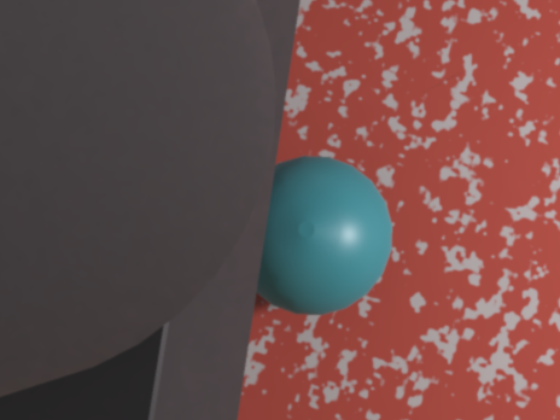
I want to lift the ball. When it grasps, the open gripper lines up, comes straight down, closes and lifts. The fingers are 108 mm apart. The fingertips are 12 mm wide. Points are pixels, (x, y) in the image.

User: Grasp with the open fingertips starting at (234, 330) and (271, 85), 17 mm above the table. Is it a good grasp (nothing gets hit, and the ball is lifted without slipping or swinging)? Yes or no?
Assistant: No
